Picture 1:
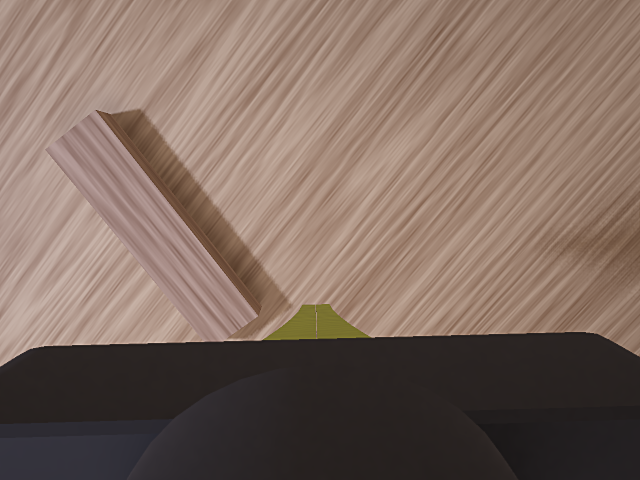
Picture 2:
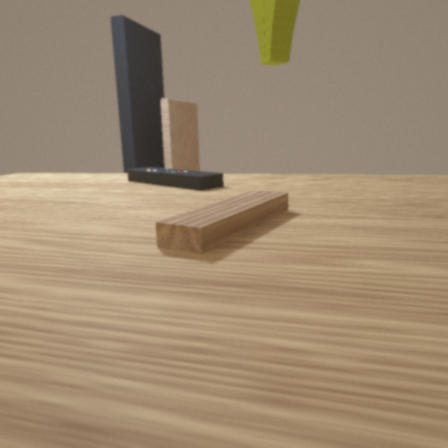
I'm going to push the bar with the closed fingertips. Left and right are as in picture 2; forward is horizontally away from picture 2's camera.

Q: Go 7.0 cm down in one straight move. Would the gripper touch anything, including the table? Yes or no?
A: No
